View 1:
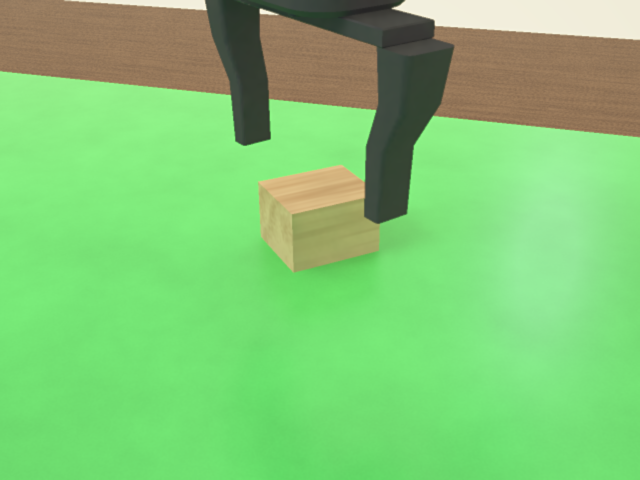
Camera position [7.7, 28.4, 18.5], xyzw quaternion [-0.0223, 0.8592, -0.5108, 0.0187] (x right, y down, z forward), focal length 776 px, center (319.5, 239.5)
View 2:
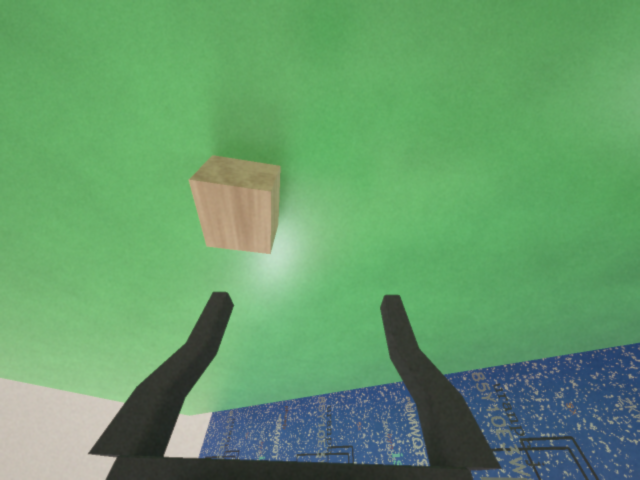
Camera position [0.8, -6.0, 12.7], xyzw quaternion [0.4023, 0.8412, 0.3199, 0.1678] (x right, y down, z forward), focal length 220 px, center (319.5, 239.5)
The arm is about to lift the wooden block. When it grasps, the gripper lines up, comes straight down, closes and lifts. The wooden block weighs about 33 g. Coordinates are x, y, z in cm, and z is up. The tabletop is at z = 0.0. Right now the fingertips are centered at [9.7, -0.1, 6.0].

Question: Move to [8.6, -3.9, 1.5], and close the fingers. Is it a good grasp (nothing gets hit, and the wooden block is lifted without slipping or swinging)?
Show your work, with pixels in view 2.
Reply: Open fingertips: [203, 204] and [339, 205]
Their height above the table: 1.5 cm
Way in: clear.
The fingers overlap it by 1.6 cm from their tips.
Width at the pads: 3.9 cm
Once gripped, the pads press on it head-on.
Weight: about 33 g
Center of mass: [242, 206], 0.1 cm horizontally from the middle of where it's gripped
The pads can hold that.
Answer: Yes.
